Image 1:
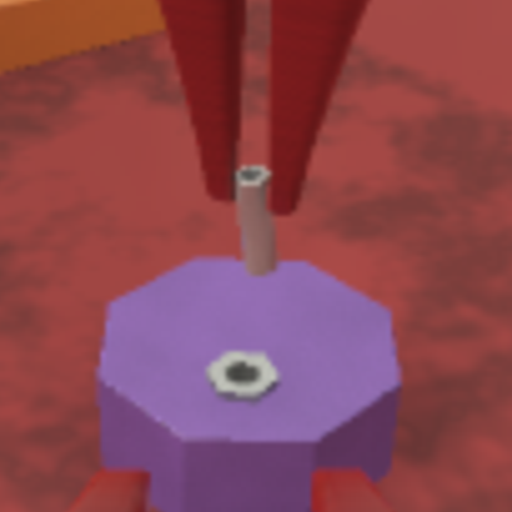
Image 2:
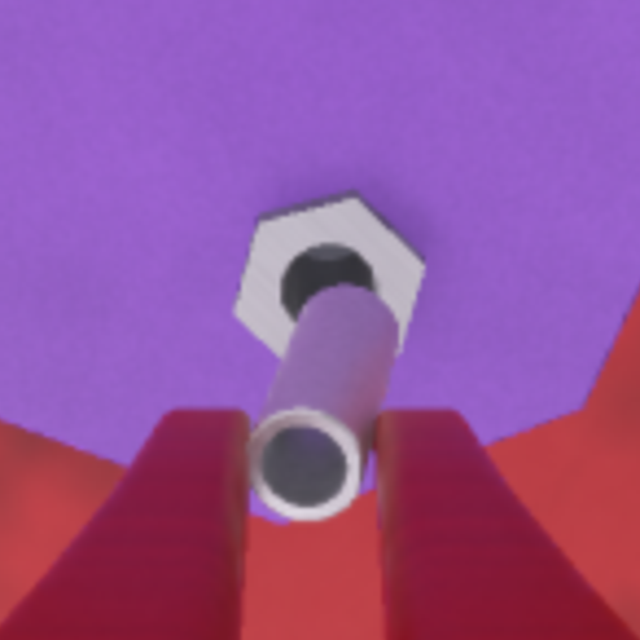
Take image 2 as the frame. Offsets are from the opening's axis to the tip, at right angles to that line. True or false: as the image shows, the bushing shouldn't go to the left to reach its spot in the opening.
False

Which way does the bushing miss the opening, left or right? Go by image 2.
right

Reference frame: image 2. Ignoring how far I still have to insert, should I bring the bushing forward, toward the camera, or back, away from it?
I should bring it back.

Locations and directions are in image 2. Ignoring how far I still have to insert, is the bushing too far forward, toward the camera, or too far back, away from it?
It's too far forward.

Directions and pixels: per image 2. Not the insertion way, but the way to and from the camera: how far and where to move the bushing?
5.9 mm farther from the camera

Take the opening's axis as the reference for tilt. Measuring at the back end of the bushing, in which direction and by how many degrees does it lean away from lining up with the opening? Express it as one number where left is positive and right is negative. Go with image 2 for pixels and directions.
+7.8°
